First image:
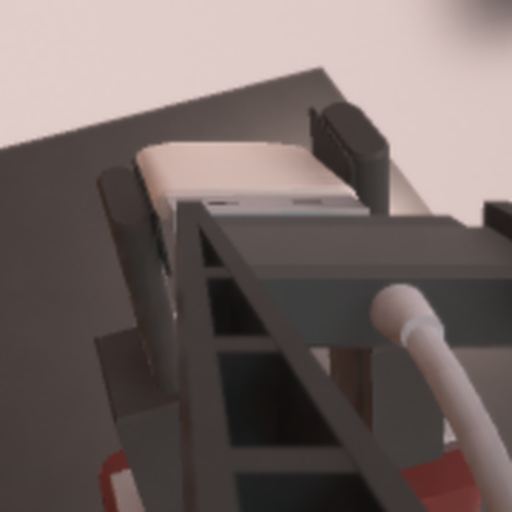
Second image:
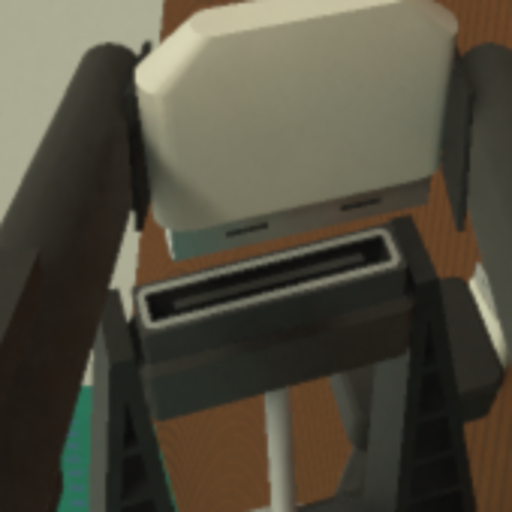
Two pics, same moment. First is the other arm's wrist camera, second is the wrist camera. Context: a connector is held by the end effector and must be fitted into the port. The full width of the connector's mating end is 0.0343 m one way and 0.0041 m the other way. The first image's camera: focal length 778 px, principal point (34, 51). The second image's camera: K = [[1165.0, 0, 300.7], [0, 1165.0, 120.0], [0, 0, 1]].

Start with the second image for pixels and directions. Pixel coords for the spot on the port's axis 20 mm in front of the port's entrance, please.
(264, 192)

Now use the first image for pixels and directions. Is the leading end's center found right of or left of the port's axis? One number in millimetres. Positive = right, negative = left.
-3.9

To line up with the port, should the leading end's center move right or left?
right

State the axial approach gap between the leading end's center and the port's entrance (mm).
14.9

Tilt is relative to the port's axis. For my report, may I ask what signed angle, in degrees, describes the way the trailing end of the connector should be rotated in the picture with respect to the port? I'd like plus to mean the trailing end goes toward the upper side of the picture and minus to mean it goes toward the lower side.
-5°

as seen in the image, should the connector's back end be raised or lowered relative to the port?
it should be lowered.

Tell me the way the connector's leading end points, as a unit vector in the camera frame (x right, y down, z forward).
[0.04, 0.20, -0.98]

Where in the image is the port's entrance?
(326, 240)

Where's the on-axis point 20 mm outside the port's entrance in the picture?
(284, 199)

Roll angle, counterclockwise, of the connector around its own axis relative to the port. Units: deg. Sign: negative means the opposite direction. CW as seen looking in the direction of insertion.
0

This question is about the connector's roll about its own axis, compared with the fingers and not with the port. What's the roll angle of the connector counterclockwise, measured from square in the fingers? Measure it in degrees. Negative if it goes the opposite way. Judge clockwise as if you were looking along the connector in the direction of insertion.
+17

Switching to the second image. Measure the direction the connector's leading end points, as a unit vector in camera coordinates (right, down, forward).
[0.00, 0.71, 0.70]

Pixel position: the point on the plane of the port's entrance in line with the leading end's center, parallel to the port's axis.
(301, 283)

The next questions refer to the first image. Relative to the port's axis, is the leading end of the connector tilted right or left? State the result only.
right

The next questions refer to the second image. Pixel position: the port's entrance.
(269, 277)

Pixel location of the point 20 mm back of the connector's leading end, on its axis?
(300, 111)

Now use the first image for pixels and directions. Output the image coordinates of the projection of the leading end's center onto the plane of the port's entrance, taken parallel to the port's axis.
(300, 254)

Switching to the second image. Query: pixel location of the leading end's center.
(299, 221)

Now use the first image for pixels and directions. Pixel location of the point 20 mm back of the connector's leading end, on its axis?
(236, 179)

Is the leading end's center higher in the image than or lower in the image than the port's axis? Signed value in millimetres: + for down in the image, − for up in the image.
+2.2

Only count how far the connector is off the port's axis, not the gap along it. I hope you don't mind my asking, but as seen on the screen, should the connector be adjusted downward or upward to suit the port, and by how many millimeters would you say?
Upward, 2.2 mm

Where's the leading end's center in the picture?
(271, 221)

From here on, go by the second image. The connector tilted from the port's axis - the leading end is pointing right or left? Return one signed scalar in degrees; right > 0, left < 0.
-1

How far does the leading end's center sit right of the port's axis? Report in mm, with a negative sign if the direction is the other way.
+4.4

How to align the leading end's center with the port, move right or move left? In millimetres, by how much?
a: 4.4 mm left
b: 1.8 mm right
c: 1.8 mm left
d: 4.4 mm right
a
